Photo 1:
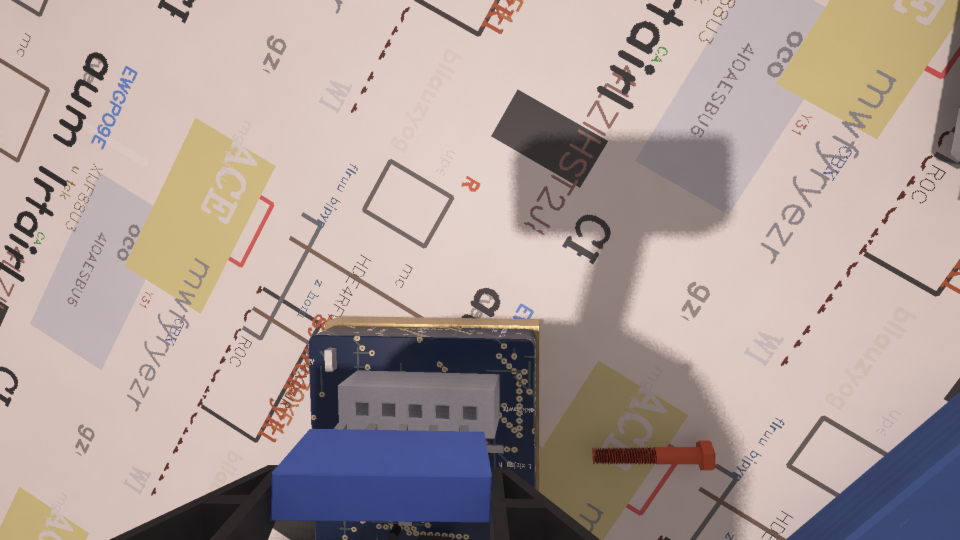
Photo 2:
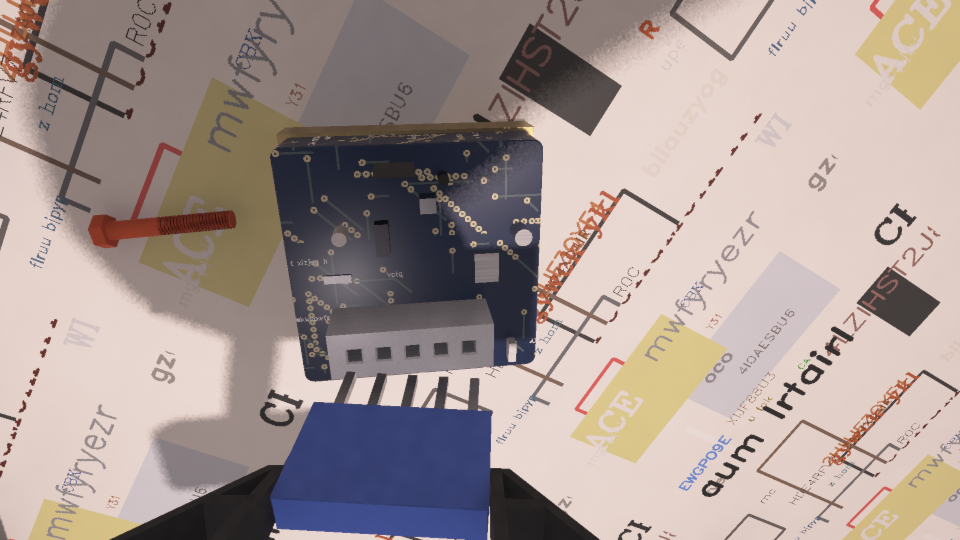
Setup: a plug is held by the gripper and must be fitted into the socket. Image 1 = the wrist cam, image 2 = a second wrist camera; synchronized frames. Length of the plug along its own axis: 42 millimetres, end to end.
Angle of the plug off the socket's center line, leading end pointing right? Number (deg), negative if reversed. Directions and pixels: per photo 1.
-10
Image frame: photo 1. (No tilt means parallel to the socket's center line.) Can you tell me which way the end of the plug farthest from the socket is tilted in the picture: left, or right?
Right
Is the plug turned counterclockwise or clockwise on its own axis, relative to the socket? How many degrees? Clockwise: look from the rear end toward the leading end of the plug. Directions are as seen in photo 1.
clockwise, 2°
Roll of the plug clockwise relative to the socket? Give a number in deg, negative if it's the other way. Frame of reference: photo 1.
+2
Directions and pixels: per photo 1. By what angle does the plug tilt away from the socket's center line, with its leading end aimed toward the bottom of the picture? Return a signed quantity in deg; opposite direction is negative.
+4
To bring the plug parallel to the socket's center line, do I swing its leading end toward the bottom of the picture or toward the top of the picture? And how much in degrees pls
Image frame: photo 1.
up, 4°
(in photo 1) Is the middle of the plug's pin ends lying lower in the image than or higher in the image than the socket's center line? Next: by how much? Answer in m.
0.0000 m
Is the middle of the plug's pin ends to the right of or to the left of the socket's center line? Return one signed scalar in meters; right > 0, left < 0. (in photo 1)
+0.0002
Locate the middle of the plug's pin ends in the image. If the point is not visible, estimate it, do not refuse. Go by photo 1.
(403, 428)
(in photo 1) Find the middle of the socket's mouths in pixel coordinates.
(414, 411)
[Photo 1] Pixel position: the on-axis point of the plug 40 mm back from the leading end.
(383, 493)
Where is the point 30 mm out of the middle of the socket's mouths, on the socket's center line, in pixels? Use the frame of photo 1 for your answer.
(383, 456)
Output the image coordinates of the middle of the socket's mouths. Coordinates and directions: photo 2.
(412, 351)
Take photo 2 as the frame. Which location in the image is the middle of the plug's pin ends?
(413, 378)
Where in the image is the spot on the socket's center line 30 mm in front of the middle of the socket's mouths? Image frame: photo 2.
(415, 420)
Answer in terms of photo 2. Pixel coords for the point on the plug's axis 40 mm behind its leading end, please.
(382, 510)
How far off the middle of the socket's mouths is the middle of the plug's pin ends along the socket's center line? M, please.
0.0130 m
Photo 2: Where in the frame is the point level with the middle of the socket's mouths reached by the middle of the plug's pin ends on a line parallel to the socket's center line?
(412, 352)
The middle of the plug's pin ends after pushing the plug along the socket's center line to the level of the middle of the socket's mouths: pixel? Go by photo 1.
(415, 411)
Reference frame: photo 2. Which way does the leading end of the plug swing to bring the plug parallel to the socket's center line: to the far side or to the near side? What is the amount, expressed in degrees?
far side, 4°
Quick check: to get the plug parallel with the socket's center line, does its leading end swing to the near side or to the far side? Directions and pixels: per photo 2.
far side
